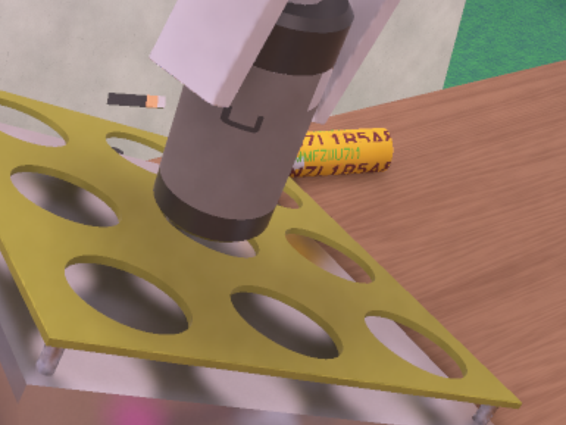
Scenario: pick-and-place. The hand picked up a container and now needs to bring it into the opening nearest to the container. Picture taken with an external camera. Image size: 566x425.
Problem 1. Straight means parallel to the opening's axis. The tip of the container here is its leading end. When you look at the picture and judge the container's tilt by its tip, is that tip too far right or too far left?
The tip is too far right.
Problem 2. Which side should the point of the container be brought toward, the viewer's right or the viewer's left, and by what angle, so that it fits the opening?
The viewer's left, 6°
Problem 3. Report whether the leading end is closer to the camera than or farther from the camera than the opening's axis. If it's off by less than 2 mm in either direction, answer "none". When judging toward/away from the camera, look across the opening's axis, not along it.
none
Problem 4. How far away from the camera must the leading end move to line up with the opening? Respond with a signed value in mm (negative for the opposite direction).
0
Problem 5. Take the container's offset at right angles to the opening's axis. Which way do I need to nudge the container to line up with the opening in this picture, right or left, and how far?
Left, 9 mm
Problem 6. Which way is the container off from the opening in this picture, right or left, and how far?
Right, 9 mm
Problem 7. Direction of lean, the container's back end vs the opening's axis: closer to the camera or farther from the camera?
closer
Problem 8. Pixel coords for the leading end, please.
(209, 208)
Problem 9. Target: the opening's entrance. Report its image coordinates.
(129, 293)
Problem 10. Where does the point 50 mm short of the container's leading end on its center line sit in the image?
(272, 31)
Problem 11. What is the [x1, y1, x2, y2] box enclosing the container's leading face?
[159, 176, 259, 242]
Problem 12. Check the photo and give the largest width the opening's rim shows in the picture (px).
138 px
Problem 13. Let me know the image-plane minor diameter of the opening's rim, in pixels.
58 px
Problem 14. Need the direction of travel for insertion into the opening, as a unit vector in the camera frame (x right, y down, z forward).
[-0.39, 0.81, 0.43]
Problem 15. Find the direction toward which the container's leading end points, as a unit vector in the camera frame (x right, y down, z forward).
[-0.22, 0.70, 0.67]
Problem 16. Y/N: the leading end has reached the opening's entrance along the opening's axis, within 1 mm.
no
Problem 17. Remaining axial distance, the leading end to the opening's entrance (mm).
32 mm
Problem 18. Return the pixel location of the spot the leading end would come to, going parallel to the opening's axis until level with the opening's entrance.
(159, 308)
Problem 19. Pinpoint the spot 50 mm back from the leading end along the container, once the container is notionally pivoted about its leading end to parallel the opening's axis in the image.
(301, 24)
